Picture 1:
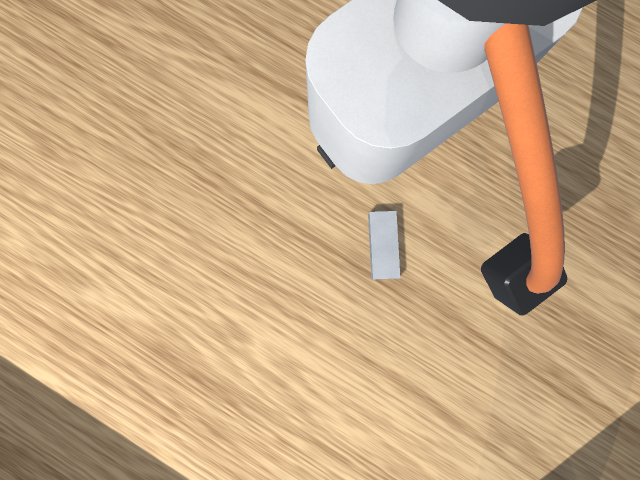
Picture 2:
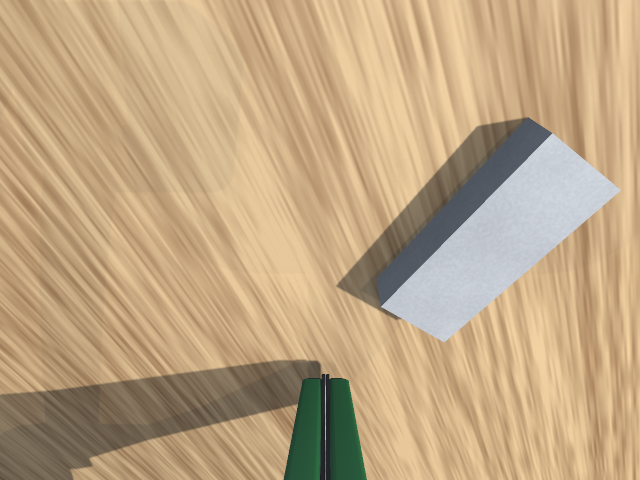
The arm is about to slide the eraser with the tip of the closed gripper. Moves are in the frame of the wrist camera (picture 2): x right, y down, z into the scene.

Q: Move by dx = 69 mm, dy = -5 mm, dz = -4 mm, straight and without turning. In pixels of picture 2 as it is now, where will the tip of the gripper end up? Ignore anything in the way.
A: (568, 382)

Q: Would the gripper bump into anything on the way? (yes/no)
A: no

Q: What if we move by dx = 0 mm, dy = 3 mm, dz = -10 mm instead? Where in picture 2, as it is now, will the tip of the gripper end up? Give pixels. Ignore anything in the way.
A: (327, 419)
